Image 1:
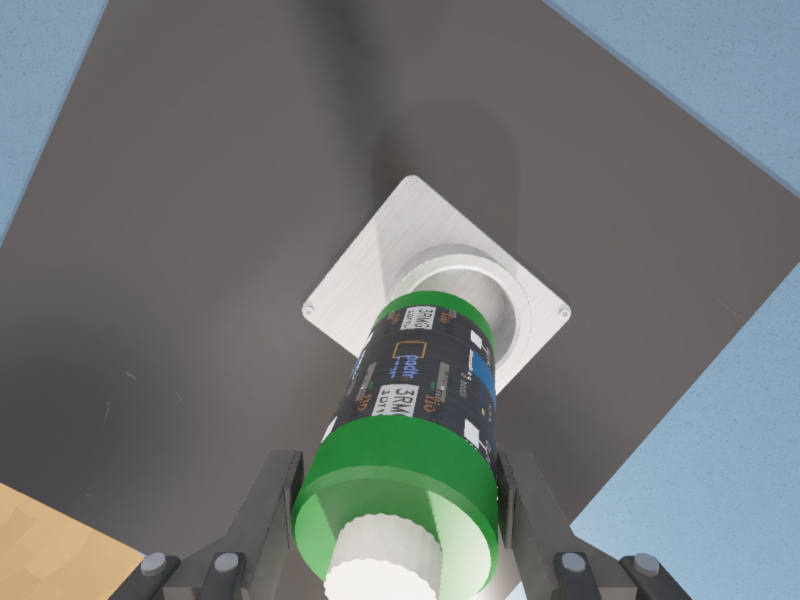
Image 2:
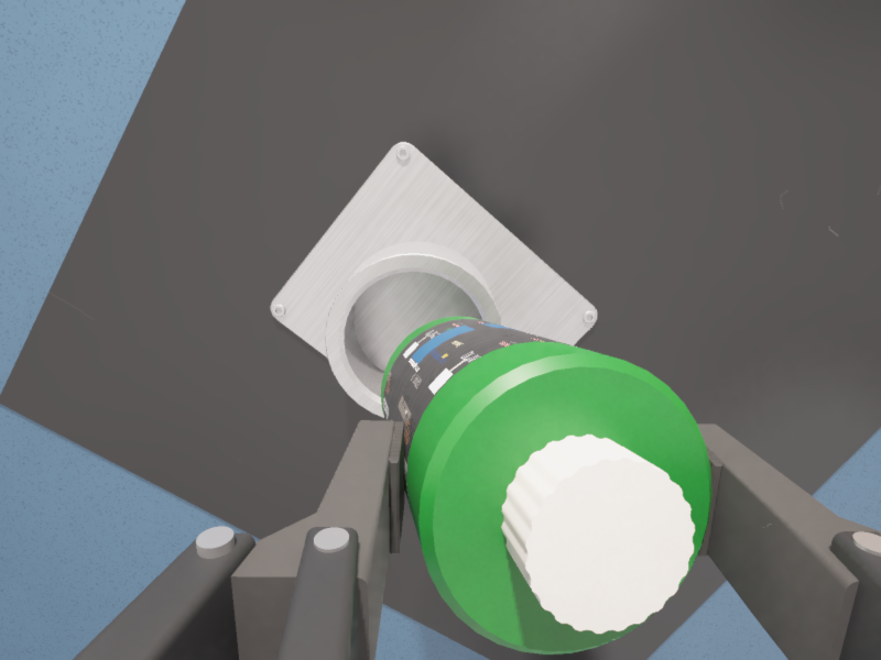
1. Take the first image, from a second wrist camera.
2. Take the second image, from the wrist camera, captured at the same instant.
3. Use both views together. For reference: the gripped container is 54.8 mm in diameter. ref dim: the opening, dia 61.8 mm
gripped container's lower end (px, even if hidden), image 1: (431, 344)
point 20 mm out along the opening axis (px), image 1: (463, 339)
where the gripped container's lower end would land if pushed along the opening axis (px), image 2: (452, 353)
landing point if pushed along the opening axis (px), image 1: (427, 317)
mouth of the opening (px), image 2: (414, 342)
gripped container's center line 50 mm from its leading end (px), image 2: (494, 429)
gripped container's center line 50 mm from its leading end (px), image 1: (416, 418)
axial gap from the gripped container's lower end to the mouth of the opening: 0.041 m
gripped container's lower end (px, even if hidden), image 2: (456, 391)
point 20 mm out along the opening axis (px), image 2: (412, 358)
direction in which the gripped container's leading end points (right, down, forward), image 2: [-0.18, -0.09, 0.98]
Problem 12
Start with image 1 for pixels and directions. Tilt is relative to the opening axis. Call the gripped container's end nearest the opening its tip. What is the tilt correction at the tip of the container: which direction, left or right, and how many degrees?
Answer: Left, 12°
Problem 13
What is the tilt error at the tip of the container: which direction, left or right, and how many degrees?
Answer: Right, 12°
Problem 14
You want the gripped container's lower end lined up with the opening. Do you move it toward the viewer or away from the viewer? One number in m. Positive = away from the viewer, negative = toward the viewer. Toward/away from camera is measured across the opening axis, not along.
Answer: 0.009
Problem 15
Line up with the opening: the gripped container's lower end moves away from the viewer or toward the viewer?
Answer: away
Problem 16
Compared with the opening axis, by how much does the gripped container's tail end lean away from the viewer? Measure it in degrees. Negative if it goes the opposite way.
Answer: 9
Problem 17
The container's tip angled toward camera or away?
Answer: toward
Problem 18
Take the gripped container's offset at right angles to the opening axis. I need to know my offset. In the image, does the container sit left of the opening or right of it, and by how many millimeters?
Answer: Left of it, 15 mm
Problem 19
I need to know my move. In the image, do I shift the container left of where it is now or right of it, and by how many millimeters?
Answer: Right of it, 15 mm
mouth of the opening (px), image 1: (458, 326)
